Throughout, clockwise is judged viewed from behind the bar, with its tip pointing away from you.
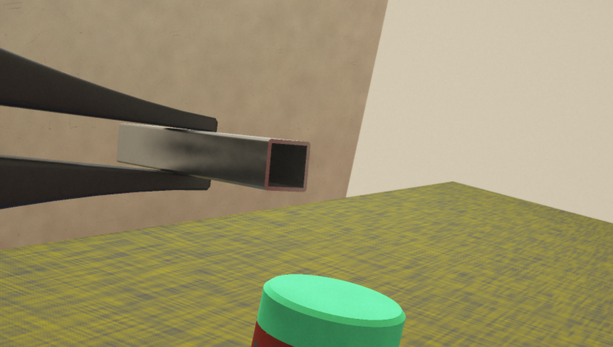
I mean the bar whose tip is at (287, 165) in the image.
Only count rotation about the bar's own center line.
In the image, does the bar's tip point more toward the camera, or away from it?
toward
